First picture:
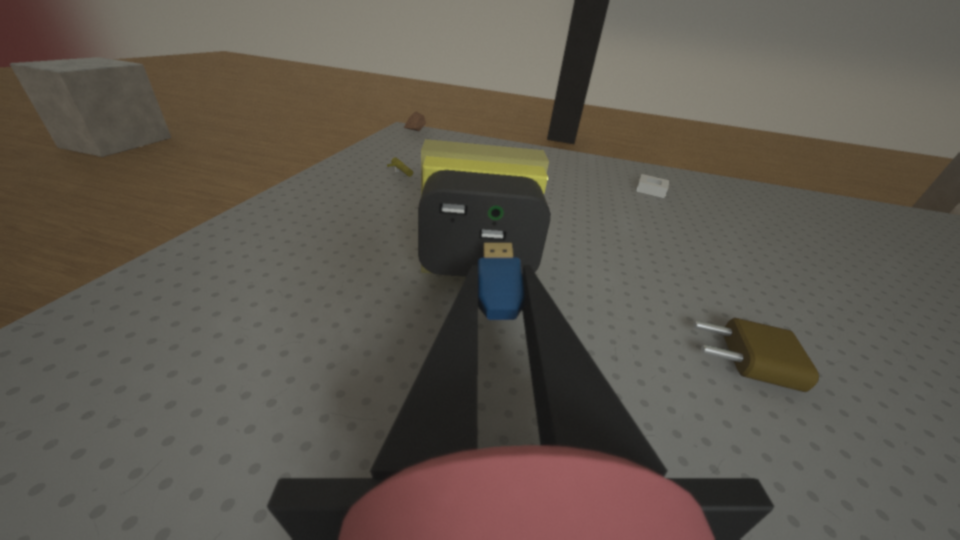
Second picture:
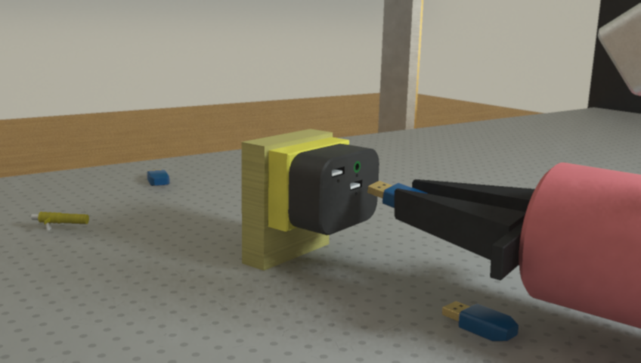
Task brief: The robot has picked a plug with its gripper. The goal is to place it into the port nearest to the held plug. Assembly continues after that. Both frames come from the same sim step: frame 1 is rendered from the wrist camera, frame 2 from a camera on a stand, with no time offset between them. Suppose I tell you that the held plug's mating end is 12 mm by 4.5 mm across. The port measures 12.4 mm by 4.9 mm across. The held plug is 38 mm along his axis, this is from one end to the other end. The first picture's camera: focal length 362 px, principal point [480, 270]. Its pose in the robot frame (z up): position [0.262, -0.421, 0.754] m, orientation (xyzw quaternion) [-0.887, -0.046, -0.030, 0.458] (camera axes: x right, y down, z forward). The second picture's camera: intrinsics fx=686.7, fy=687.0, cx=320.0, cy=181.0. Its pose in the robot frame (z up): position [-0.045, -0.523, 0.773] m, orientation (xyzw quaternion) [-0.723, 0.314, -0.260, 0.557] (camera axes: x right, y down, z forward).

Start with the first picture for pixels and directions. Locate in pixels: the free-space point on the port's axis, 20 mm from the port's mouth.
[494, 259]
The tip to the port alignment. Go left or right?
left
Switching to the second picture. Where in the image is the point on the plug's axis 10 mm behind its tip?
[387, 191]
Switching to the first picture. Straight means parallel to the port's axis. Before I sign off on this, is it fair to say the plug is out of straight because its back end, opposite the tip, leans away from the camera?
Yes
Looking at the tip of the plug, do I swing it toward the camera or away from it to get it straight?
Away
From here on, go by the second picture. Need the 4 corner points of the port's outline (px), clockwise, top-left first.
[350, 183], [362, 179], [362, 187], [350, 191]
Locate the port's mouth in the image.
[356, 185]
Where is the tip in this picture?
[373, 186]
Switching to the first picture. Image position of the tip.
[497, 246]
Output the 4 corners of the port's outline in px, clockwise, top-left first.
[479, 229], [506, 231], [505, 240], [478, 238]
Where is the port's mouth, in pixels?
[492, 235]
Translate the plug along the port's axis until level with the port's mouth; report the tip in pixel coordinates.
[496, 233]
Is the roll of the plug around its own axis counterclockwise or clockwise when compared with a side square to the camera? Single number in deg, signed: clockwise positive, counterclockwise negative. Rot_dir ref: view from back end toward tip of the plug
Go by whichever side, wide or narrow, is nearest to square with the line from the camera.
4.9
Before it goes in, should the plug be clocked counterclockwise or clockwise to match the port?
clockwise
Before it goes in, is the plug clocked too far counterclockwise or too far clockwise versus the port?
counterclockwise
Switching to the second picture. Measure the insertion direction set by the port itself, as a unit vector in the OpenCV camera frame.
[-0.79, -0.17, 0.59]
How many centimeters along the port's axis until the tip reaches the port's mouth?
1.11 cm
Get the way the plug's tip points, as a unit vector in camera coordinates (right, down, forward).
[-0.78, -0.31, 0.54]
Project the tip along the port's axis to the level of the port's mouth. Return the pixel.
[357, 183]
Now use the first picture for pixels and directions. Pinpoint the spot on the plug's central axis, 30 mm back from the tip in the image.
[501, 298]
